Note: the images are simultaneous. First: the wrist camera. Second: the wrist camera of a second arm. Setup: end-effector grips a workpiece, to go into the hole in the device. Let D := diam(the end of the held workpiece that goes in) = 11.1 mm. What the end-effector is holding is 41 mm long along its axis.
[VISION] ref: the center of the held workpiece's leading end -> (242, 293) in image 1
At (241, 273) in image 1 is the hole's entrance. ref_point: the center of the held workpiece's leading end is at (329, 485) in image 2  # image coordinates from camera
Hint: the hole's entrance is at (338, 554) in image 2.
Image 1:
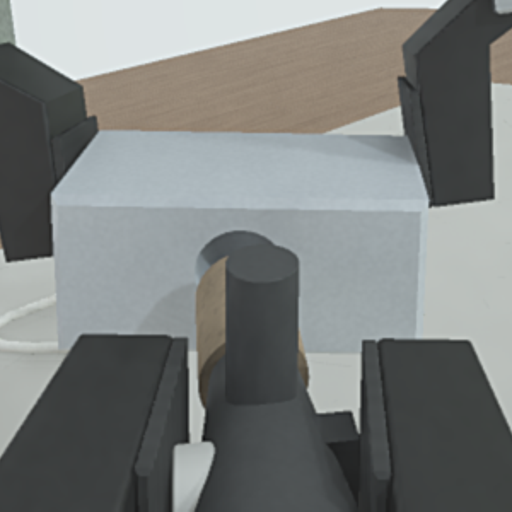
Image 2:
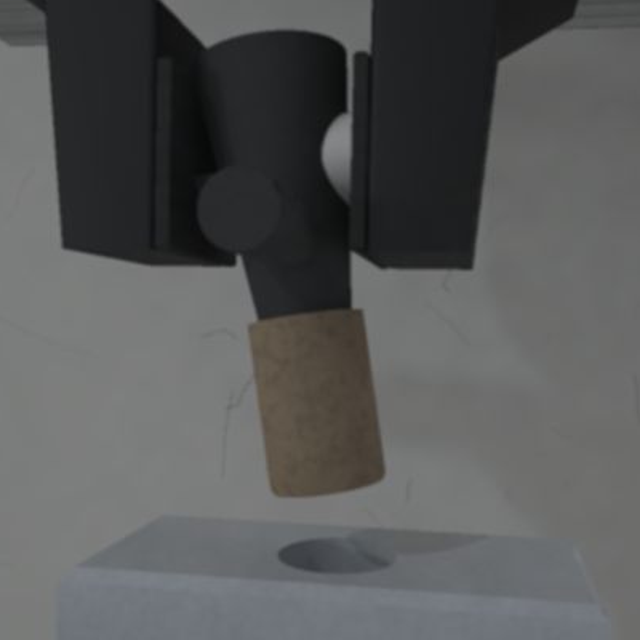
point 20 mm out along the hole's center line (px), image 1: (222, 373)
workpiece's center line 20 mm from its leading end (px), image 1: (257, 409)
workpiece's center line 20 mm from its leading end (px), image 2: (299, 277)
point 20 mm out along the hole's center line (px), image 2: (343, 348)
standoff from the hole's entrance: 7.0 mm
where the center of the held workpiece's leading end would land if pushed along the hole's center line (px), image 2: (327, 557)
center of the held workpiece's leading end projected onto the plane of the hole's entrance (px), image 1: (247, 264)
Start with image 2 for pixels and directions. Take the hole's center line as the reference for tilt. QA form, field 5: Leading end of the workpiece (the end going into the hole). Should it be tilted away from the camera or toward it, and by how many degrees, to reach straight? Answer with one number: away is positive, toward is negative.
3°
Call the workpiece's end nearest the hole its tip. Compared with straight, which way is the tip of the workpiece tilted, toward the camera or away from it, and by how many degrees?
Toward the camera, 3°
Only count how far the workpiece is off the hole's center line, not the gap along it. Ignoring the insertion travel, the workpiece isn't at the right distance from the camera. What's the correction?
Move it farther from the camera.
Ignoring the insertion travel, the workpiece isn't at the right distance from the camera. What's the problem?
It's too close to the camera.
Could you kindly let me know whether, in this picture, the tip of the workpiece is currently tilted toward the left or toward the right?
The tip is tilted toward the right.
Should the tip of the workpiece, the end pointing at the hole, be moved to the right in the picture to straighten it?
No
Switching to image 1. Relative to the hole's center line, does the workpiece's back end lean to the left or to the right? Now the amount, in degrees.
right, 10°
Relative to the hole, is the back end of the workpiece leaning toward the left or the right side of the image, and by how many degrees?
Toward the right side, 10 degrees
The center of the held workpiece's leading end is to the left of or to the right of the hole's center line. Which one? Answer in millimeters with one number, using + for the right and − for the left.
0.6
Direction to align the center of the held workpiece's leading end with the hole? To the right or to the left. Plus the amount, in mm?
left, 0.6 mm
